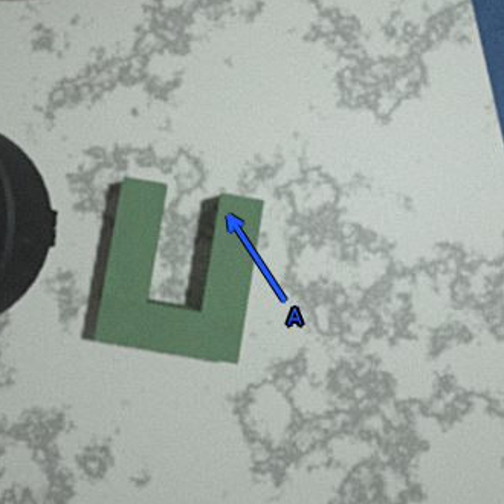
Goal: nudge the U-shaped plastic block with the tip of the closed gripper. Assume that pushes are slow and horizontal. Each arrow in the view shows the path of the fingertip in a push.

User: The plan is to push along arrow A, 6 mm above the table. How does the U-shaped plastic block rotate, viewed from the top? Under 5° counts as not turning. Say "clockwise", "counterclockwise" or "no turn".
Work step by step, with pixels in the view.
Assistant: The push goes from [283, 299] to [229, 216].
In the view, it goes mostly up.
The center of mass is at [178, 276].
The push's line passes right of the center of mass.
Pushing up, right of the center of mass, turns it counterclockwise.
Answer: counterclockwise
